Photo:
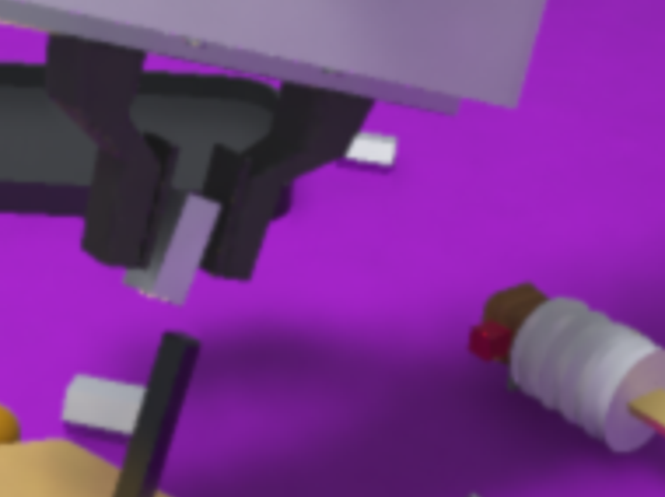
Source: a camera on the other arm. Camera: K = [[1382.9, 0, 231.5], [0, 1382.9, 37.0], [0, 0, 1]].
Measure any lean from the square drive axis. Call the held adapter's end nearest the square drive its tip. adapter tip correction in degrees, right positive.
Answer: 4

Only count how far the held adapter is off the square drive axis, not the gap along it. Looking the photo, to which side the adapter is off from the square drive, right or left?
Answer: Left

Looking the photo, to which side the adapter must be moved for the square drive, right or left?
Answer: Right

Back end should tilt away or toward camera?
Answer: toward

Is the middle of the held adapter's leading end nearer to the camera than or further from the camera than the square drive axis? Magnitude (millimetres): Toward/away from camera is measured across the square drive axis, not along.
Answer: Unclear from this view: probably between 7.0 mm nearer and 8.0 mm further. A closer look or another angle would help.

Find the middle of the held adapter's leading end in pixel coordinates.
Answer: (152, 293)

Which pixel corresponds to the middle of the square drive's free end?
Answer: (183, 334)

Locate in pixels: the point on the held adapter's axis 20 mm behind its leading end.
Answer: (187, 203)

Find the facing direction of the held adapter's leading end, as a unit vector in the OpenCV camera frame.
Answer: [-0.36, 0.93, -0.11]

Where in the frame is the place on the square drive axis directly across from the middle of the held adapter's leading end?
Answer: (191, 308)

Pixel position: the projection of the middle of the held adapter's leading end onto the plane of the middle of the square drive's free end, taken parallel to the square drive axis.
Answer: (144, 320)
